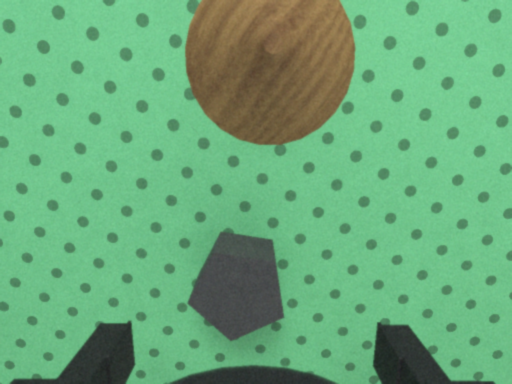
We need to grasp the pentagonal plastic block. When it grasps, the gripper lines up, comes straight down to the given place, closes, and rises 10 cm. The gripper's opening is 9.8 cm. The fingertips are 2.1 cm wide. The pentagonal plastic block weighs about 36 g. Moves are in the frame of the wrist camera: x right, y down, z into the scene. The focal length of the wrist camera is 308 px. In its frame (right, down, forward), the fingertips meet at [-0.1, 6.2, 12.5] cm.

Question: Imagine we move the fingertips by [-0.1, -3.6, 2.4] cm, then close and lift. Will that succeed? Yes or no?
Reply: Yes
